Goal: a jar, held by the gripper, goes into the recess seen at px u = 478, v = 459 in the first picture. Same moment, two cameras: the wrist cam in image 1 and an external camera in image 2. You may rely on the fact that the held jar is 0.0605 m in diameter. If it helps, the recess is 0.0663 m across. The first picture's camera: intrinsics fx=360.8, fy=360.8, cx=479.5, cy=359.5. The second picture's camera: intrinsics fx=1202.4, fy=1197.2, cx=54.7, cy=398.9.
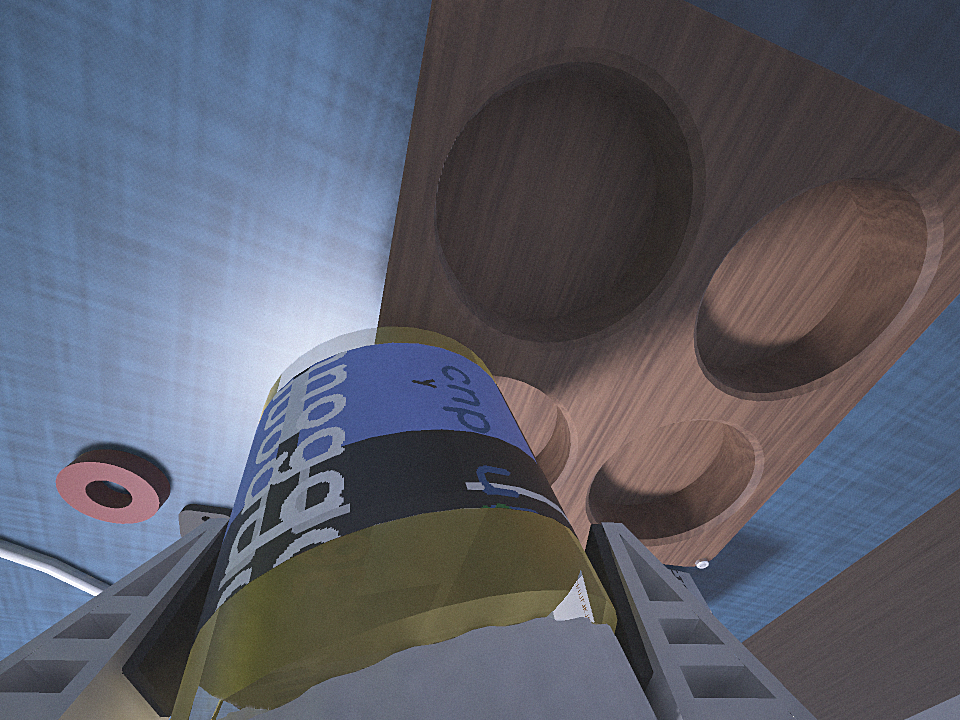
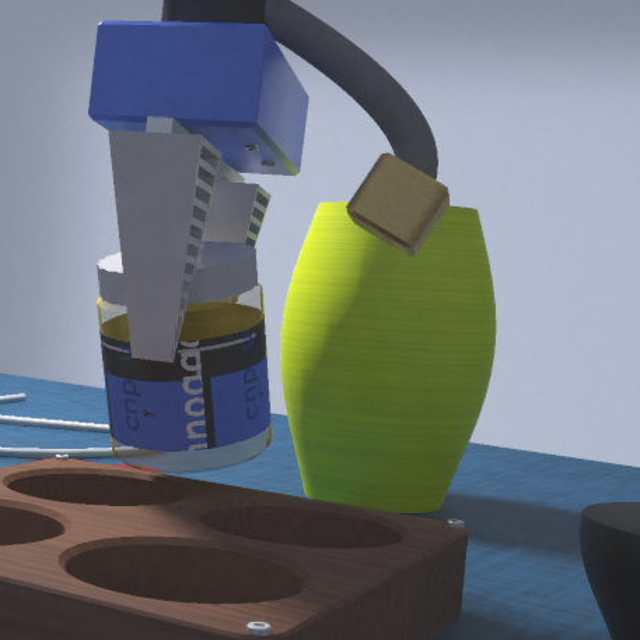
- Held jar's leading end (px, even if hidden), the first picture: [390, 421]
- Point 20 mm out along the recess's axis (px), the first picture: [483, 507]
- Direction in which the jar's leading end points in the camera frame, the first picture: [-0.28, -0.55, 0.79]
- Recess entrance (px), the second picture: [97, 485]
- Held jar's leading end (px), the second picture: [191, 447]
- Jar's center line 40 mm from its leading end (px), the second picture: [183, 345]
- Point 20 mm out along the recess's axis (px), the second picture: [100, 432]
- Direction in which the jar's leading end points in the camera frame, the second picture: [0.11, 0.95, 0.28]
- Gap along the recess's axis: 13.8 mm
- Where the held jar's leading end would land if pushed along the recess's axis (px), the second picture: [189, 482]
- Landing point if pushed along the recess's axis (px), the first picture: [397, 392]
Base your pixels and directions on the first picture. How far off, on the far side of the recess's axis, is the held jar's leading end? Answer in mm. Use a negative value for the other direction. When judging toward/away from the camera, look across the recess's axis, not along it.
-27.2
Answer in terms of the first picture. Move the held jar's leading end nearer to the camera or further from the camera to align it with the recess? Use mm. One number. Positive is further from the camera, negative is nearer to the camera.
27.2
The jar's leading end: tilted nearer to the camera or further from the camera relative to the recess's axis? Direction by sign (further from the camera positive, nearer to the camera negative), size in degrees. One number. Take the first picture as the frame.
-5
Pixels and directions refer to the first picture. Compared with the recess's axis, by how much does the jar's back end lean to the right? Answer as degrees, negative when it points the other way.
12
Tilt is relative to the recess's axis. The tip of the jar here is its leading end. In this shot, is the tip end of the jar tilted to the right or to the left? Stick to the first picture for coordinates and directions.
It's tilted to the left.
